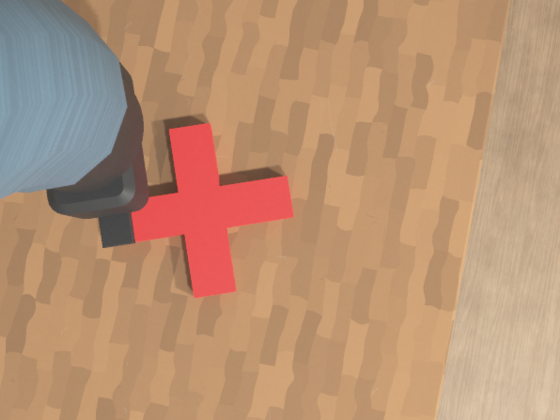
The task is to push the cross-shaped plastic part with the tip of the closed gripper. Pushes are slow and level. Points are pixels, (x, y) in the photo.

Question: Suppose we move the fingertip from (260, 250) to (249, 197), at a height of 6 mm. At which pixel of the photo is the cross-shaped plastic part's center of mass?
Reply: (202, 210)

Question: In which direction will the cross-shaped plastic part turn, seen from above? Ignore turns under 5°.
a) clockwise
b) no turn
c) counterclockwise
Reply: c
